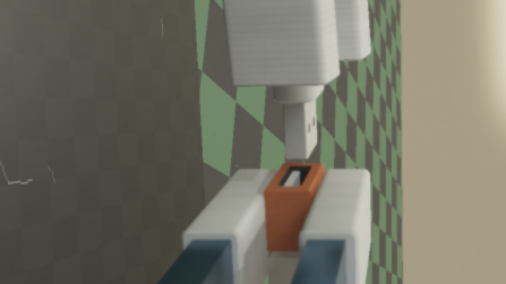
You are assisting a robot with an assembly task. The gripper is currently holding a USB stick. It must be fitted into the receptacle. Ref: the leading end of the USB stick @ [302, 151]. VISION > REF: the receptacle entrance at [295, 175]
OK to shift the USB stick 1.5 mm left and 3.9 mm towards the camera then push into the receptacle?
Yes. It's already straight, so go ahead.

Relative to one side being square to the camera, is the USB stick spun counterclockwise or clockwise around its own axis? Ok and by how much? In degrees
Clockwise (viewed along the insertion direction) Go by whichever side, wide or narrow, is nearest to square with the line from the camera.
Clockwise, 12°

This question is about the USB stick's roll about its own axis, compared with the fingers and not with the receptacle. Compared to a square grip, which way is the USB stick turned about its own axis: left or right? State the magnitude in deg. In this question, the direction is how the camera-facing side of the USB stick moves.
Right, 8°
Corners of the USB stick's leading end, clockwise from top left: [297, 142], [317, 143], [307, 159], [285, 159]
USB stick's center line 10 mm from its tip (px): [299, 104]
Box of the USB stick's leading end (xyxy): [285, 142, 317, 159]
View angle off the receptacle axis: 71°
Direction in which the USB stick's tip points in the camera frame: [0.01, 0.97, 0.23]
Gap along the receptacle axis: 4.0 mm
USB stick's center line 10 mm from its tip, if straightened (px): [300, 104]
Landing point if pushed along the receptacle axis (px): [302, 168]
